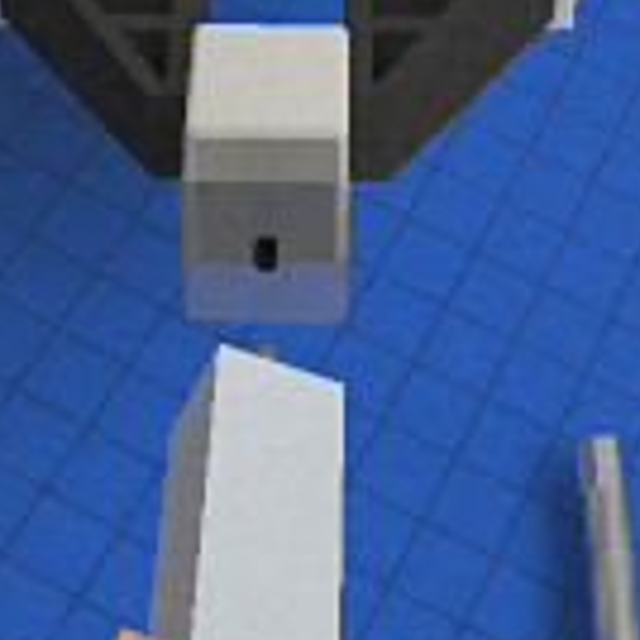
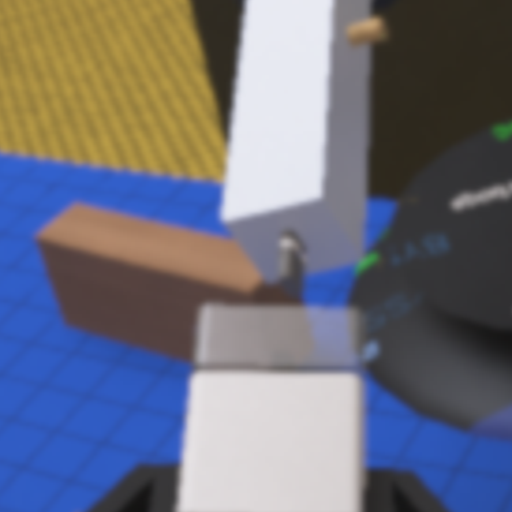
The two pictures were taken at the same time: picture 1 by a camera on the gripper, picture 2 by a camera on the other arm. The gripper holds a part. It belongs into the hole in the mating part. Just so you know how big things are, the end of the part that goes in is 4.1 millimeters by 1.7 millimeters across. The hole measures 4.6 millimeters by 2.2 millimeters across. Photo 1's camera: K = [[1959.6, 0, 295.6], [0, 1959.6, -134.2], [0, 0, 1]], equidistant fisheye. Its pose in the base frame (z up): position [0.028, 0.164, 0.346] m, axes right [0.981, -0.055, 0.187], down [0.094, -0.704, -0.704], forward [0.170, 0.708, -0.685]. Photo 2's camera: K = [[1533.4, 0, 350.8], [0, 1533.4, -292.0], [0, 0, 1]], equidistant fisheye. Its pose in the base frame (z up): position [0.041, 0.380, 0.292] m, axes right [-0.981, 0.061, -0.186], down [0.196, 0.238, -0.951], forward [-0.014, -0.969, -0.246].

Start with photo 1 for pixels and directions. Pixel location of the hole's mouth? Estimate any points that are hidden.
[265, 254]
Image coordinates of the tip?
[259, 361]
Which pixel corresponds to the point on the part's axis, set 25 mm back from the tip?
[244, 576]
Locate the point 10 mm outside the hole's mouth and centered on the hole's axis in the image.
[262, 333]
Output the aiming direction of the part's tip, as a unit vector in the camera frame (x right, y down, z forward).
[0.03, -0.47, 0.88]
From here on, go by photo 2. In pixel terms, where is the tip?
[290, 287]
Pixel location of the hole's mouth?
[283, 365]
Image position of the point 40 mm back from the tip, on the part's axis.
[309, 22]
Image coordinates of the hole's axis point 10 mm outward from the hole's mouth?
[287, 288]
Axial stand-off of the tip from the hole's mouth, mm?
12 mm
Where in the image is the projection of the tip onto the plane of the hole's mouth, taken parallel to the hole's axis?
[285, 376]
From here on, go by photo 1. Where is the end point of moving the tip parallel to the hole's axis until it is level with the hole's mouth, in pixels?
[263, 267]
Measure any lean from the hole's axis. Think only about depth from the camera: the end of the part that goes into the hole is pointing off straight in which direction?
Away from the camera
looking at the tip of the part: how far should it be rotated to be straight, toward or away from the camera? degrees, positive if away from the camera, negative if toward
-4°
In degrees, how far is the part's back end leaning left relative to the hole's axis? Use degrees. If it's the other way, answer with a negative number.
1
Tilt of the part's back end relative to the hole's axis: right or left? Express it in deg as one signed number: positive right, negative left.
-1
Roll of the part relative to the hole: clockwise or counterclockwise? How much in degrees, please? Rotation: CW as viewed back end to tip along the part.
Unclear from this view: somewhere between 42 degrees clockwise and 9 degrees clockwise. I'd look again from closer, or from another side.
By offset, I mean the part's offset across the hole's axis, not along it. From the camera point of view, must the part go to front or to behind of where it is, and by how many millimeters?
To front, 2 mm
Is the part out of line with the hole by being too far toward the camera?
No
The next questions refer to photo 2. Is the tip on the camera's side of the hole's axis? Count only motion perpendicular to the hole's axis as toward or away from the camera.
No
